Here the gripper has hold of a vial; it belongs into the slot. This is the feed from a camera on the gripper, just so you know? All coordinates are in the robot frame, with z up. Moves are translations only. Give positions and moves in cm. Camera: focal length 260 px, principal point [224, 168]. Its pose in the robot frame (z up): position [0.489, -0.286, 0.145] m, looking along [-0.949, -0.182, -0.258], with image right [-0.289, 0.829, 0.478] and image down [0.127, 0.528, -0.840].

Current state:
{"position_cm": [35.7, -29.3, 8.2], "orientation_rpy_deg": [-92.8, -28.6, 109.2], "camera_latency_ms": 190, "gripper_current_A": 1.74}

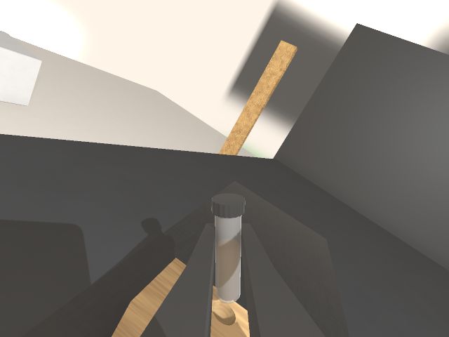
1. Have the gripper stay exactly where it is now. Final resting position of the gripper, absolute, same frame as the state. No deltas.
[35.7, -29.3, 8.2]
